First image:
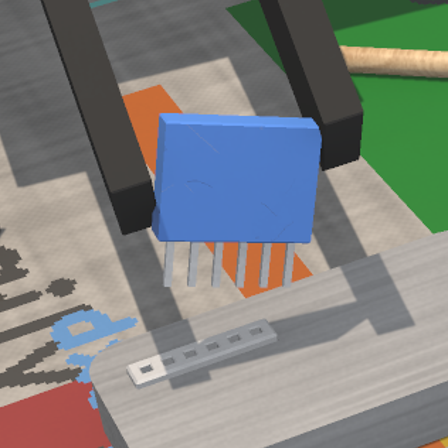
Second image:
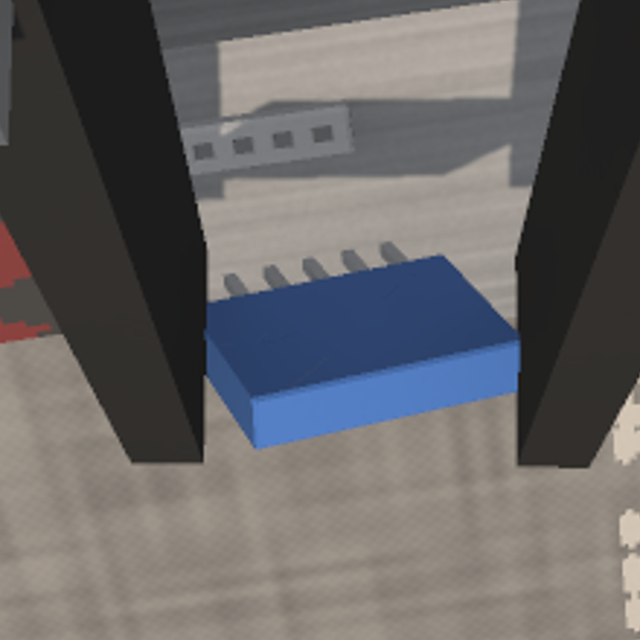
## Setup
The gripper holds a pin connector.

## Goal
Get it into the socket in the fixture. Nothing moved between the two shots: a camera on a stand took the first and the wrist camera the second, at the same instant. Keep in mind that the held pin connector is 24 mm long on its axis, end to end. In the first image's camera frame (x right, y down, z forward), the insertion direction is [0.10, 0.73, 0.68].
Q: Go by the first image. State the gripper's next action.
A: Swing the pin connector's rear end 15° left and 14° closer to the camera, pivoting on its leading end. Turn it 7° counterclockwise, as seen from its rear end. Shift the pin connector 5.4 mm left and 2.9 mm farther from the camera. Then push it straight in.
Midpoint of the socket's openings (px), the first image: (201,349)
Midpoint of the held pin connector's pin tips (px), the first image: (227,286)
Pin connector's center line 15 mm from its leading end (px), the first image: (236,184)
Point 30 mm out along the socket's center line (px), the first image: (166,177)
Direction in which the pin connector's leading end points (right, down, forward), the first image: [-0.12, 0.89, 0.44]
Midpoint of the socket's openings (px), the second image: (223,150)
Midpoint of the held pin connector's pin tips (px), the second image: (288,267)
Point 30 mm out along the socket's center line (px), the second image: (234,373)
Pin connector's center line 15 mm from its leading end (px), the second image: (350,343)
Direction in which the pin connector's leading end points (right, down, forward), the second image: [-0.32, -0.49, 0.81]
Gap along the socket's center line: 12.4 mm
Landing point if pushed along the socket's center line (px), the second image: (281,181)
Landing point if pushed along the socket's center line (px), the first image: (239,354)
